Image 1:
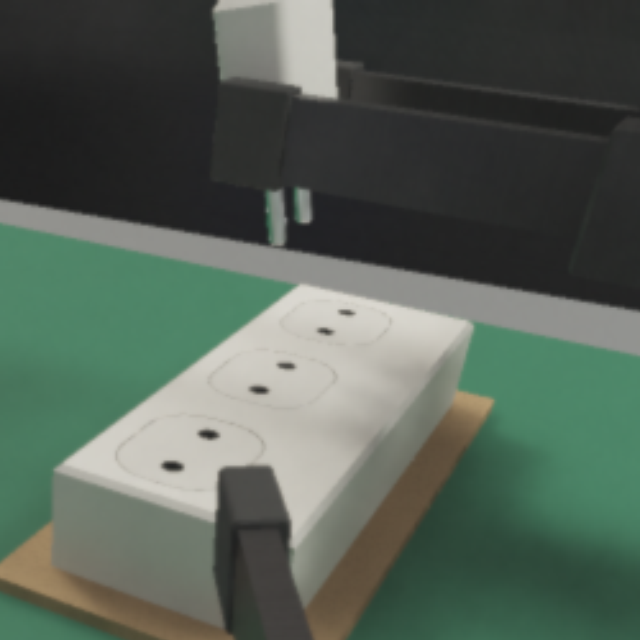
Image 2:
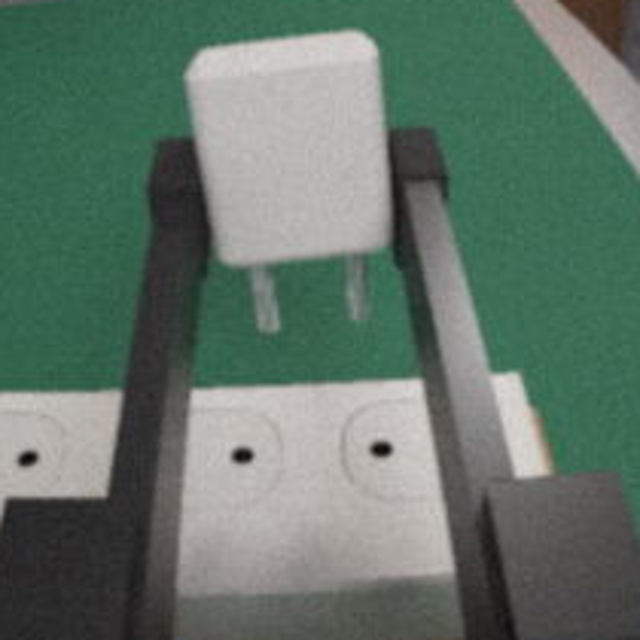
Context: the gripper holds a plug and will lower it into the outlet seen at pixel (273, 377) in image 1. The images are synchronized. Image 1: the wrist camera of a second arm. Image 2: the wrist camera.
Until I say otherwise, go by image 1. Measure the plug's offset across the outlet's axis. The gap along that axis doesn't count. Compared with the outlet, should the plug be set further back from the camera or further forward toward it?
Further forward
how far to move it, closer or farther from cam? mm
closer, 28.6 mm
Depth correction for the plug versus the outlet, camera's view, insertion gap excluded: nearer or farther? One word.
nearer
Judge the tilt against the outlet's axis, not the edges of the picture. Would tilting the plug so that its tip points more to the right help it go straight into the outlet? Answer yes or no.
no
